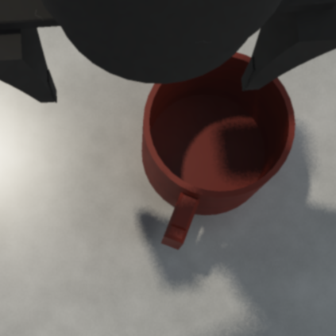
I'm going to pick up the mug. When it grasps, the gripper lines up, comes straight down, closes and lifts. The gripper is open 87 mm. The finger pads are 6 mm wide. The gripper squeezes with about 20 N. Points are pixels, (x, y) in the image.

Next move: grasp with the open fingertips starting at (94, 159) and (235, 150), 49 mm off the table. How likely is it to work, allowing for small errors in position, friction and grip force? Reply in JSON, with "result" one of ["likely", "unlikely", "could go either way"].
{"result": "likely"}
